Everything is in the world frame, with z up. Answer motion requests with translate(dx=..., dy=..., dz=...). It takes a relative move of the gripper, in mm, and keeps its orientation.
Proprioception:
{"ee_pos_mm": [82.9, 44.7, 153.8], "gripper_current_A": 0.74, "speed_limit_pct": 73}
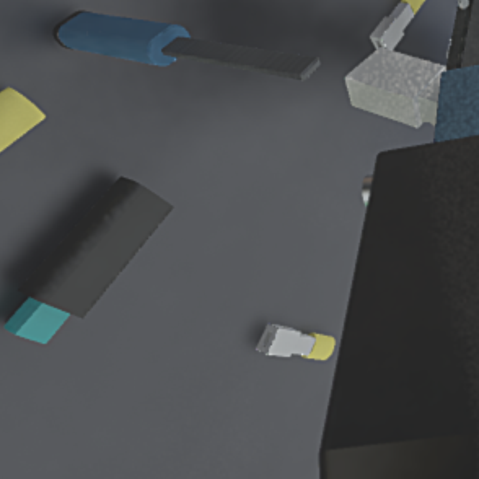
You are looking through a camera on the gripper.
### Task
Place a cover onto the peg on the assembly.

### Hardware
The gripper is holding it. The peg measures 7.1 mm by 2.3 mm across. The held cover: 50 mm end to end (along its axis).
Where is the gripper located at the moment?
[82.9, 44.7, 153.8]
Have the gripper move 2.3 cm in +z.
translate(dx=0.0, dy=0.0, dz=23.0)
